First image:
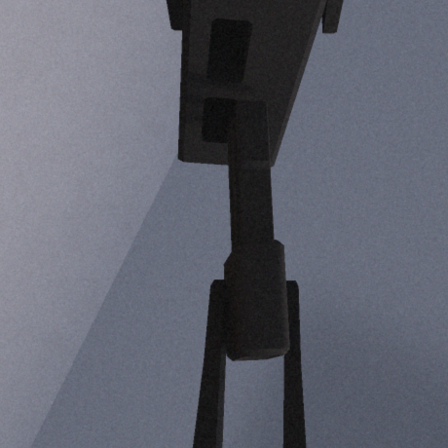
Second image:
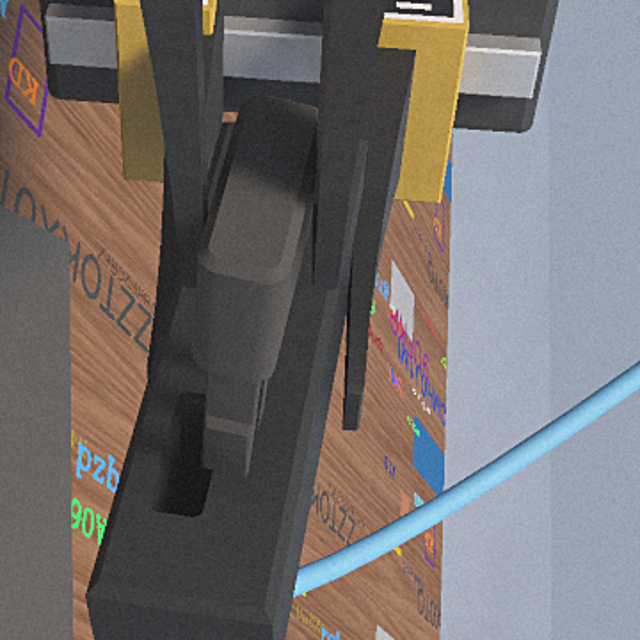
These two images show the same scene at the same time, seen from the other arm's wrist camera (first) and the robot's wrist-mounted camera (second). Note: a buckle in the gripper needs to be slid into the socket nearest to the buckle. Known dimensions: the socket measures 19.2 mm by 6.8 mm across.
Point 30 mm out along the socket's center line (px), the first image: (211, 261)

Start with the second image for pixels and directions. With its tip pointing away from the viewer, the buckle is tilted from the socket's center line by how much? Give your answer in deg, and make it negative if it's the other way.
+9

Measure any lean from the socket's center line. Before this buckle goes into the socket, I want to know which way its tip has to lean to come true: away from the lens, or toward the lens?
Toward the lens
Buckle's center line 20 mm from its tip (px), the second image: (247, 330)

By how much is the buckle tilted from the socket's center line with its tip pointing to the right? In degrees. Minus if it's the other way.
-3

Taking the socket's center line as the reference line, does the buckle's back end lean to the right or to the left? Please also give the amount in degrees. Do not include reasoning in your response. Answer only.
3 degrees right

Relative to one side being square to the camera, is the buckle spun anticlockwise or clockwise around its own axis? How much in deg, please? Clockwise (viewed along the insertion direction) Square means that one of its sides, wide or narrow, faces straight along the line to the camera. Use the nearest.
7 degrees clockwise
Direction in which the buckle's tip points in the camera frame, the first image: [-0.05, -0.96, 0.29]
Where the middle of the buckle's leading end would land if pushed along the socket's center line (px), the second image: (238, 423)
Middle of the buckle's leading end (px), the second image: (238, 416)

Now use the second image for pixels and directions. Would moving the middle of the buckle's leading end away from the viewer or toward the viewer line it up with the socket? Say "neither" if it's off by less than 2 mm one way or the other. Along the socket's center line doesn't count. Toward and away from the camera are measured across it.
Toward

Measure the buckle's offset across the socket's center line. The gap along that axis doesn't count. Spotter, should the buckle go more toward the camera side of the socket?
Yes
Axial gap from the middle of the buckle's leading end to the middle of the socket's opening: 1.5 mm
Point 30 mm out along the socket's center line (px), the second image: (180, 286)
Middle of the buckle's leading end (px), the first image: (246, 116)
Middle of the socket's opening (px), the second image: (190, 452)

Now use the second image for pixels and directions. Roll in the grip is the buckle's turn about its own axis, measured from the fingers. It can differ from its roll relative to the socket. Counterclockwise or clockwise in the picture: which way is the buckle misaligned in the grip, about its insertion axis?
clockwise
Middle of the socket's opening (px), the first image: (218, 121)

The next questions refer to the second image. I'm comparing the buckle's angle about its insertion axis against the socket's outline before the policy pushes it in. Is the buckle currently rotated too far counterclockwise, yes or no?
No.
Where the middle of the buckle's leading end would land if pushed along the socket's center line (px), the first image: (246, 110)

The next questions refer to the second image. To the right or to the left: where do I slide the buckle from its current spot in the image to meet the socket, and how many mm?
To the left, 6.2 mm

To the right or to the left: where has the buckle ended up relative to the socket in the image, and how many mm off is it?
To the right, 6.2 mm

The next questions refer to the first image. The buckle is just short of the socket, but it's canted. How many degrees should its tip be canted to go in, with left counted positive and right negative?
-5°

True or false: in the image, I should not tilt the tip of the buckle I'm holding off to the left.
True
